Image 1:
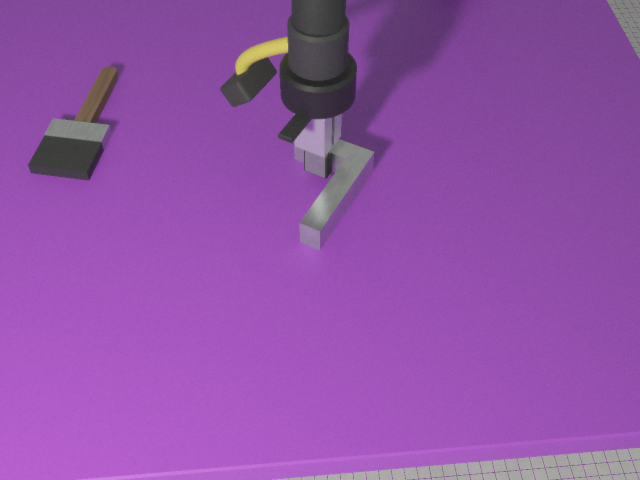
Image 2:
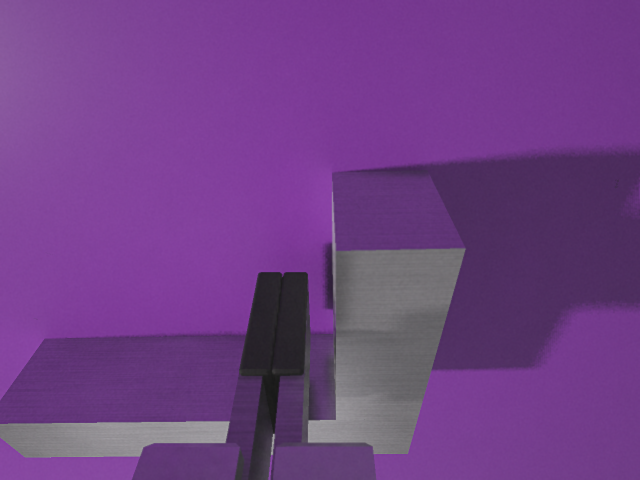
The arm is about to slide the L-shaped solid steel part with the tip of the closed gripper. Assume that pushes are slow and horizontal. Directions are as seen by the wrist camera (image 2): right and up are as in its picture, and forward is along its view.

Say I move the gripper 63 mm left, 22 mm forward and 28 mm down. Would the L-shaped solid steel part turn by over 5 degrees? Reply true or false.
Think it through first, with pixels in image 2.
The push goes from (286, 306) to (102, 378).
In image 2, it goes mostly left.
The center of mass is at (262, 368). Projected to the push's height, it's at (264, 355).
The push's line passes above the center of mass.
Pushing left, above the center of mass, turns it counterclockwise.
Answer: true

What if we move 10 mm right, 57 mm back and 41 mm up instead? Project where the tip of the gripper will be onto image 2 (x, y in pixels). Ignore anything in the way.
(330, 34)

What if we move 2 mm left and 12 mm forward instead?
(282, 299)
